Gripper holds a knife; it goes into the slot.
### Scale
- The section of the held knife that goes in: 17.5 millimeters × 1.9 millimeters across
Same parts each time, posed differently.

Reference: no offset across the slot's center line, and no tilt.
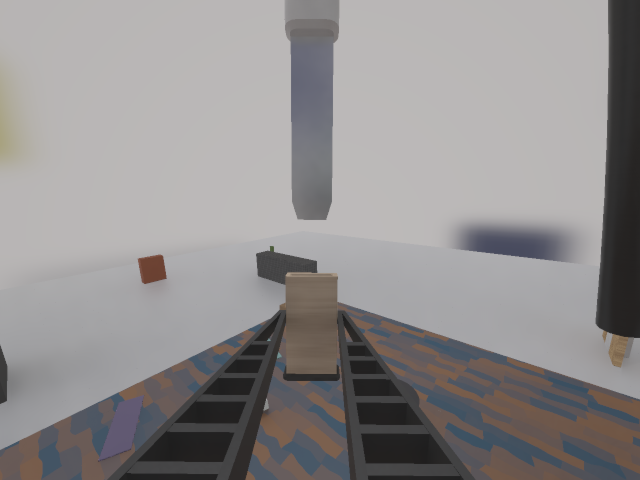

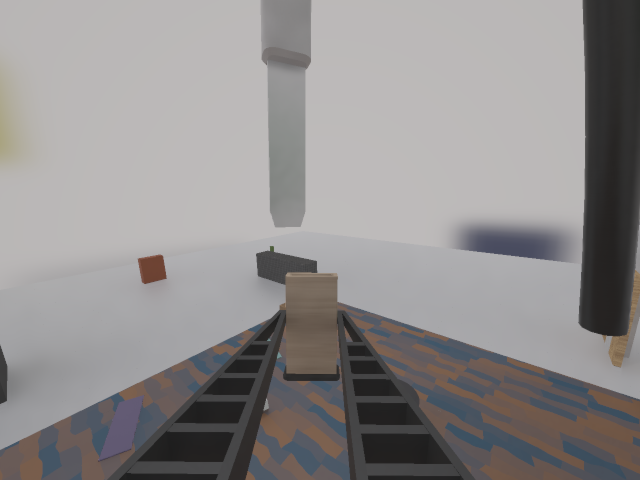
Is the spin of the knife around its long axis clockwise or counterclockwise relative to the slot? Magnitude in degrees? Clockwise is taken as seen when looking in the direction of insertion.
22° counterclockwise
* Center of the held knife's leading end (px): (288, 227)
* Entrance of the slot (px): (311, 274)

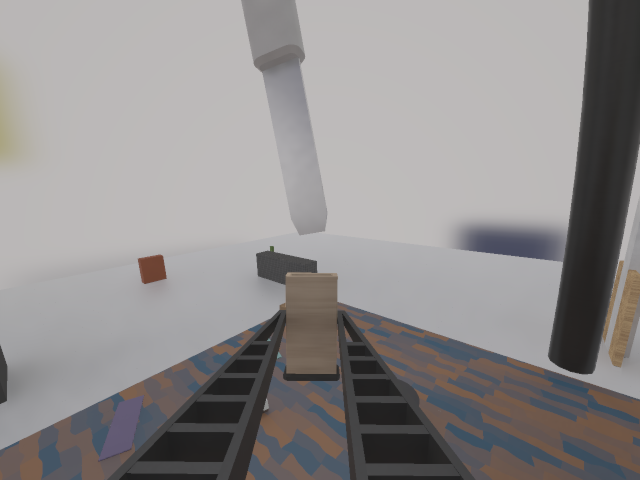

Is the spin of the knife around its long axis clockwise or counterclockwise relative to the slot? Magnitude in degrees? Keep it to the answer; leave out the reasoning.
17° clockwise
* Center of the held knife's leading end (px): (312, 233)
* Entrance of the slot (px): (311, 274)
